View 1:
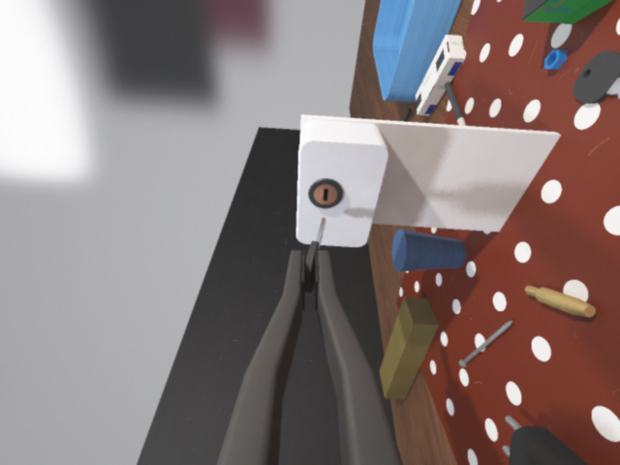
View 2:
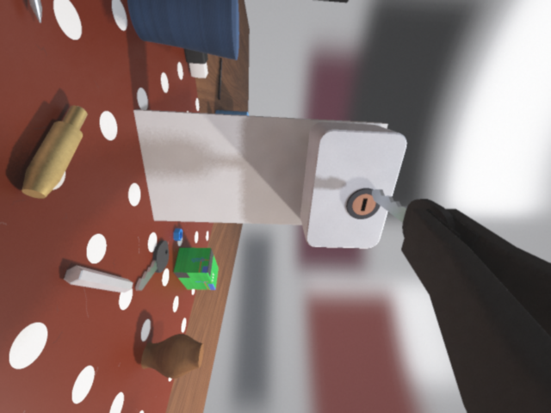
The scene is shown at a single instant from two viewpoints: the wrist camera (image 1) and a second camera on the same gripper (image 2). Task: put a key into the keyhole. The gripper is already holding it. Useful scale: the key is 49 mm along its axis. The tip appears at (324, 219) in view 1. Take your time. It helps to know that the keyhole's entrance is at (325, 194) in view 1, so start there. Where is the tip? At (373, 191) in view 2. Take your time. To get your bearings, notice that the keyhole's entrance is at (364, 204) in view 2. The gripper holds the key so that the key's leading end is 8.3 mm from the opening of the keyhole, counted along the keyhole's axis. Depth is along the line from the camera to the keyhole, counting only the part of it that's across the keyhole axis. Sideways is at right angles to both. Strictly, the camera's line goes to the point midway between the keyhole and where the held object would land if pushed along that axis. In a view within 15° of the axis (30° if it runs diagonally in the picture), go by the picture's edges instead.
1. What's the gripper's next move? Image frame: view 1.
Swing the key's rear end 9° right, pivoting on its tip. Turn it 3° clockwise, as seen from its rear end. Move the key 0.8 mm right and 11.7 mm to the near side. Then guide it straight in.
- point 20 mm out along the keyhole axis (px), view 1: (325, 215)
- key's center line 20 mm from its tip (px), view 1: (318, 242)
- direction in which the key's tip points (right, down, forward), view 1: [0.20, -0.62, 0.76]
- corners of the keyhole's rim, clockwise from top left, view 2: (363, 198), (367, 198), (364, 211), (360, 210)
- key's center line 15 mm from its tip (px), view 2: (390, 203)
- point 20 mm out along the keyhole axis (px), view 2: (378, 221)
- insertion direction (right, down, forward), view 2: [-0.03, -0.44, 0.90]
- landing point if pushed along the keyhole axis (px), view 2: (367, 185)
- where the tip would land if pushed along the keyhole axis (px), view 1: (324, 211)
